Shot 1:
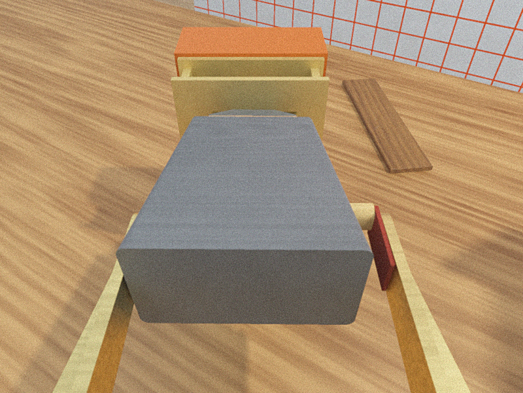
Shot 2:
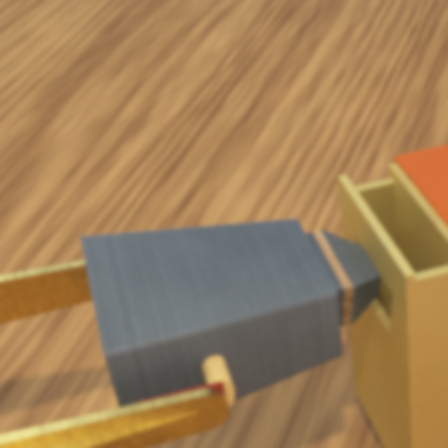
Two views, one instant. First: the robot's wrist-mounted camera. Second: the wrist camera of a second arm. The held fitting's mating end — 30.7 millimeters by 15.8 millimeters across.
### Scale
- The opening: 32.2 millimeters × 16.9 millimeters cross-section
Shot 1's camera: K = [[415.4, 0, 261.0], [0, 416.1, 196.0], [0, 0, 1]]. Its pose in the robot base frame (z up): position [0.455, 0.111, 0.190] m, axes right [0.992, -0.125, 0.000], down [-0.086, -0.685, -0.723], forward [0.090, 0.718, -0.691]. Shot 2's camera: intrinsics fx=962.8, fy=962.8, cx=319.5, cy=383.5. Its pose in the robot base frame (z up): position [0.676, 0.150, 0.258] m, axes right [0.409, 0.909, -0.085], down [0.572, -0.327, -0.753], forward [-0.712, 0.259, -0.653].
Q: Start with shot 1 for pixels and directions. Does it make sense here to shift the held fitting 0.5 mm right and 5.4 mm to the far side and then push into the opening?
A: Yes. It's already straight, so go ahead.
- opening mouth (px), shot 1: (254, 130)
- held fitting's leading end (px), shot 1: (253, 118)
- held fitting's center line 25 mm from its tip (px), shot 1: (251, 159)
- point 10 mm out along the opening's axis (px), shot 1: (254, 145)
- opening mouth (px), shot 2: (374, 288)
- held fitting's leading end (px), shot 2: (372, 272)
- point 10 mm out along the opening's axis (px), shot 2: (341, 296)
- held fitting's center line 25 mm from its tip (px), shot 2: (287, 292)
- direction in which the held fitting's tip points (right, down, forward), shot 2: [0.96, -0.24, 0.16]
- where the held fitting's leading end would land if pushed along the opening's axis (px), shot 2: (373, 272)
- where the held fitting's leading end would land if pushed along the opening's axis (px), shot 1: (253, 118)
